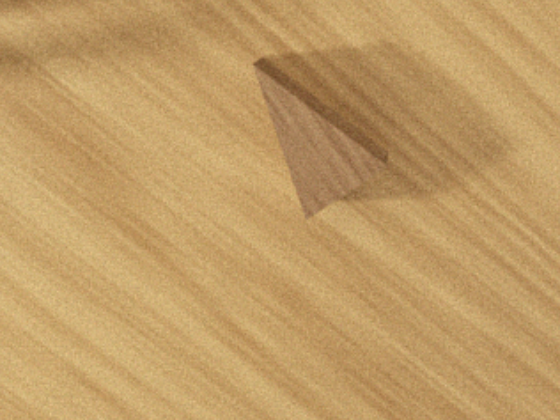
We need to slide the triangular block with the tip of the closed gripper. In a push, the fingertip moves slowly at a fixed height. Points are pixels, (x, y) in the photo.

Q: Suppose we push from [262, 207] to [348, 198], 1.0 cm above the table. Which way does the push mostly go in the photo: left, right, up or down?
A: right

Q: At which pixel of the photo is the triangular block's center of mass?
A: [318, 144]

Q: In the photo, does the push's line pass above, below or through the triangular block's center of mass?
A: Below it

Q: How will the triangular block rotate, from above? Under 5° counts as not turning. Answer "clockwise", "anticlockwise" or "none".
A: anticlockwise
